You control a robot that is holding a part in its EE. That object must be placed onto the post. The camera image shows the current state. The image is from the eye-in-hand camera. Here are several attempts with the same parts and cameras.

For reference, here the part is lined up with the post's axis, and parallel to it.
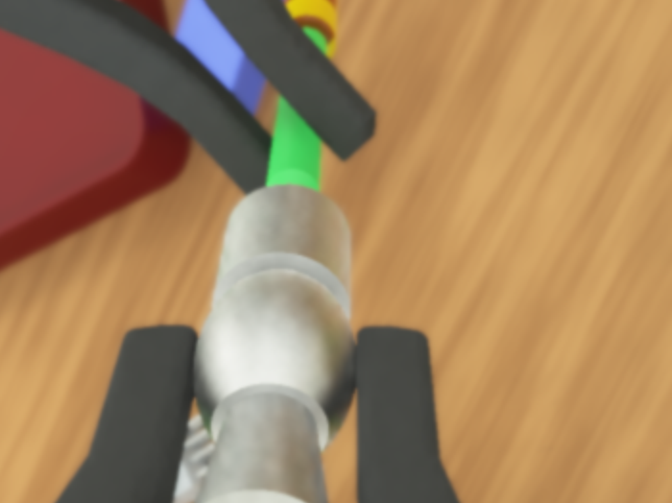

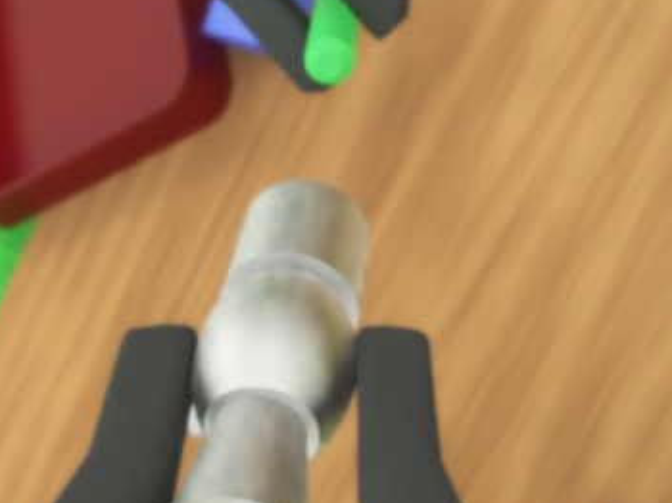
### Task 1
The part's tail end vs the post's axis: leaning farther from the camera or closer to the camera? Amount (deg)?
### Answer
1° farther
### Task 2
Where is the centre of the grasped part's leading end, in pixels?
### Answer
(306, 233)
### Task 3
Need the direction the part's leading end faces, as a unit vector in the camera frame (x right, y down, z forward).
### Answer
[0.11, -0.55, 0.83]

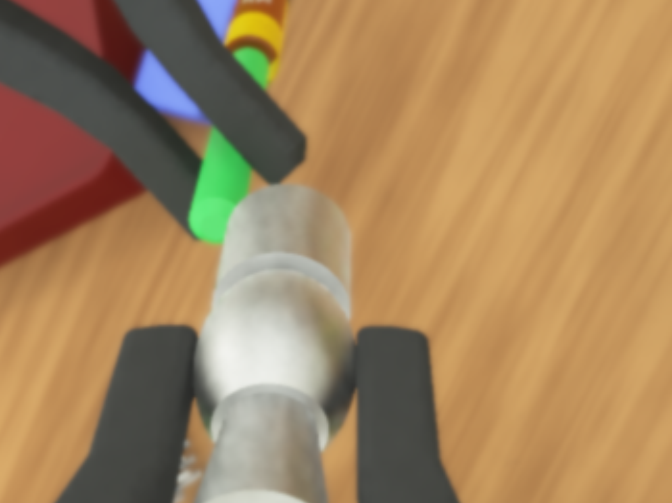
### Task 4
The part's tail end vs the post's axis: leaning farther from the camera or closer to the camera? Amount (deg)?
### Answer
0°
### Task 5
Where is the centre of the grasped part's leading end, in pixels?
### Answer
(288, 237)
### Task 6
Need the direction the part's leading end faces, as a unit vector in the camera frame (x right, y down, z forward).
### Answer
[0.02, -0.52, 0.85]

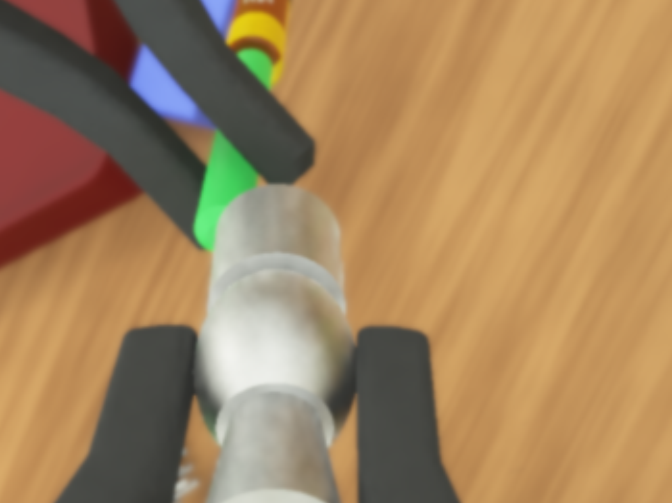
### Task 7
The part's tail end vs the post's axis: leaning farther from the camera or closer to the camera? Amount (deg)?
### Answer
0°
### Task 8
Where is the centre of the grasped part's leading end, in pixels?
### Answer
(277, 237)
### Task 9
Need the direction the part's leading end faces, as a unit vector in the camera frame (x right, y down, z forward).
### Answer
[-0.03, -0.52, 0.85]

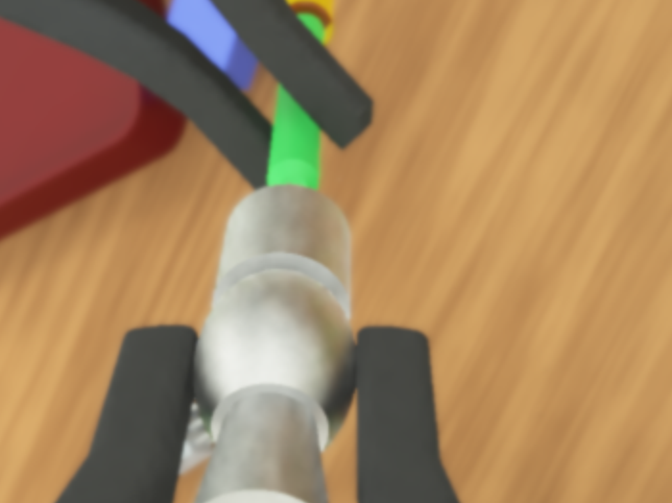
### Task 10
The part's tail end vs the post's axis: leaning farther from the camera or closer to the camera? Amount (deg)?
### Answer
2° closer
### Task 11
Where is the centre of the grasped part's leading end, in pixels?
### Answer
(288, 237)
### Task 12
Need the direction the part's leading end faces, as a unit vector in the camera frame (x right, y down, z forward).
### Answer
[0.02, -0.52, 0.85]

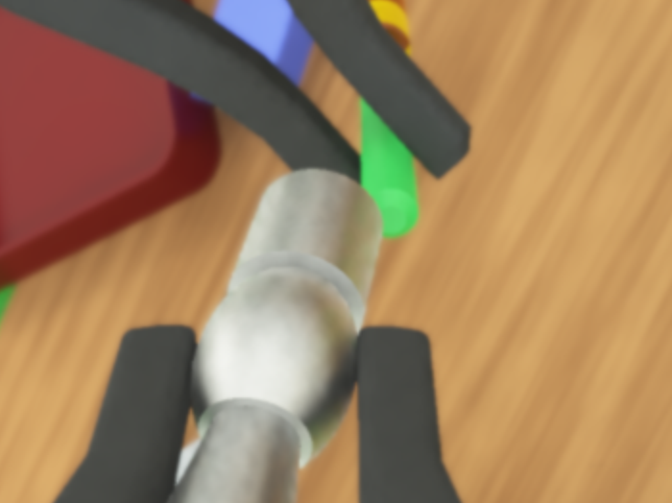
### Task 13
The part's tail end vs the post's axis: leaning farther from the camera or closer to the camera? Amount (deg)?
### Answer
7° farther
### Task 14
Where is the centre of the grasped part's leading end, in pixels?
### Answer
(320, 220)
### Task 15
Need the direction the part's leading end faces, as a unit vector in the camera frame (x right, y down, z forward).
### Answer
[0.18, -0.61, 0.77]

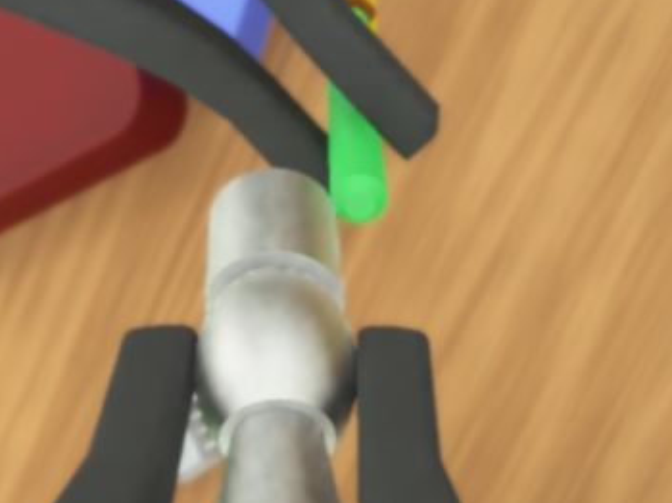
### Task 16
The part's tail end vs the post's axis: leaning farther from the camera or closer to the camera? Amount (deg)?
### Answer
3° farther
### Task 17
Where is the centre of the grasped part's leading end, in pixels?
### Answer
(273, 219)
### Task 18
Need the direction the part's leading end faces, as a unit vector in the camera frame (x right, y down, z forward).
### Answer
[-0.05, -0.62, 0.79]
